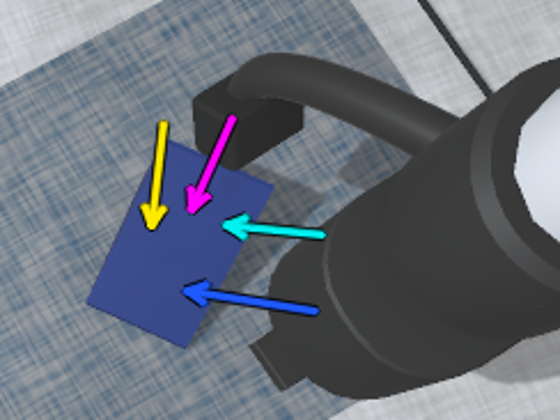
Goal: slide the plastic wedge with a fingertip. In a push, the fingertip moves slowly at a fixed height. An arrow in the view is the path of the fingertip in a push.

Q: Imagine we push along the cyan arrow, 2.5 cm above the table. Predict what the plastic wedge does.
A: It slides along with almost no turn.
